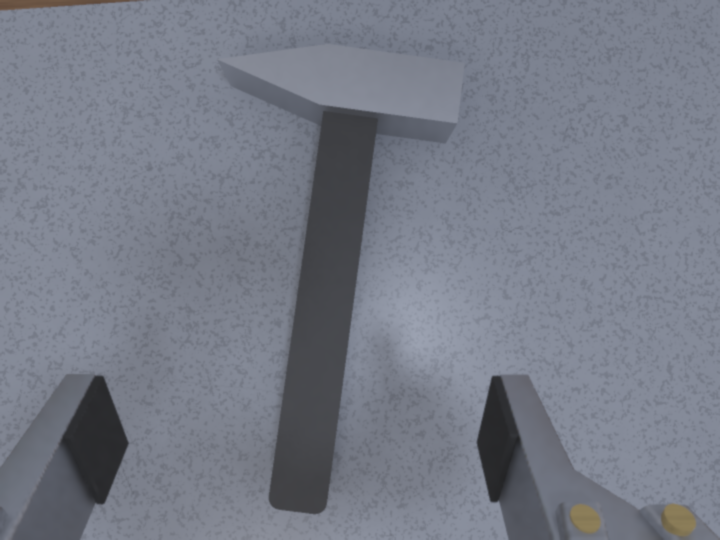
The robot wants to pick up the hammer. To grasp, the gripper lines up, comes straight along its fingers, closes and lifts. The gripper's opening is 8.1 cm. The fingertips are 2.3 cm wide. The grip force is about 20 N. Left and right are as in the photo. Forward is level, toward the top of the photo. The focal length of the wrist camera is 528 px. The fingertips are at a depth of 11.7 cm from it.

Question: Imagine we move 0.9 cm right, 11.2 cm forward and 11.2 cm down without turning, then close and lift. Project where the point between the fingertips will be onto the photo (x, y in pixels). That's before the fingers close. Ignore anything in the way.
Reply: (344, 111)

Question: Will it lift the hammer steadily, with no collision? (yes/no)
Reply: no
